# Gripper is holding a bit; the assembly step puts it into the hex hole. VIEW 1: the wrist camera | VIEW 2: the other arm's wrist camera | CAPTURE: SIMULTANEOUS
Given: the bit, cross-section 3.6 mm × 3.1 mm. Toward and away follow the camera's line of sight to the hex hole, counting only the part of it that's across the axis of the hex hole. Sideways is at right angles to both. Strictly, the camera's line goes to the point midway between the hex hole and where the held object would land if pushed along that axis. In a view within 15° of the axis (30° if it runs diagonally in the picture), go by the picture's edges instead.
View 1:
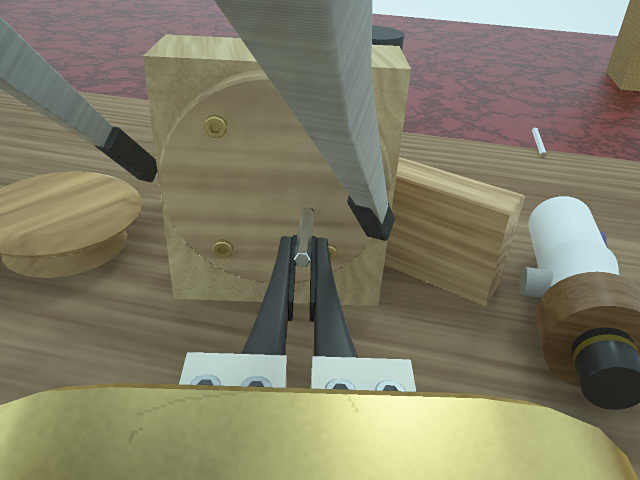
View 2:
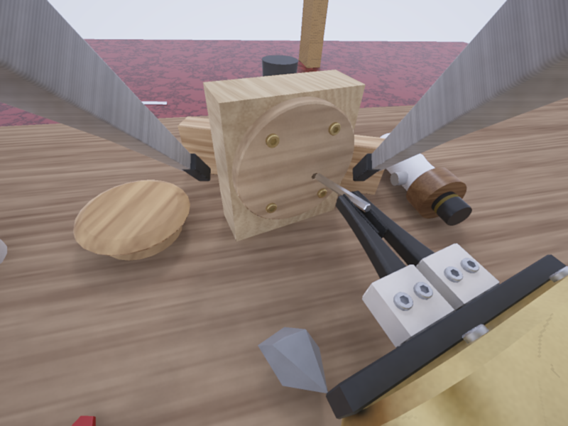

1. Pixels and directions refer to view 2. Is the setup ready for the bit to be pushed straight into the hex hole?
No. Tilt the bit's tail end 8.3° left and 11.9° farther from the camera, pivoting on its tip. Shift the bit 1.0 mm left and 1.4 mm farther from the camera. Then guide it straight in.
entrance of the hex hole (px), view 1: x=308, y=213
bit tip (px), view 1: x=307, y=212
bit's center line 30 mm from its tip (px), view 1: x=303, y=249
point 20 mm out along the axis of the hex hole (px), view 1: x=306, y=253
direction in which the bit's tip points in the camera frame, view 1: [0.01, -0.32, 0.95]
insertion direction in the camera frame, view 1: [0.00, -0.54, 0.84]
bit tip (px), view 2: x=317, y=176
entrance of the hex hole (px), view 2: x=314, y=176
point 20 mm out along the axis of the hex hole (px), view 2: x=337, y=200
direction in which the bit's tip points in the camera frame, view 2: [-0.42, -0.44, 0.79]
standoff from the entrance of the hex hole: 2.7 mm
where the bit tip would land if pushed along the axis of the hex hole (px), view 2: x=314, y=173
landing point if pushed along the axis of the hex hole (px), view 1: x=307, y=208
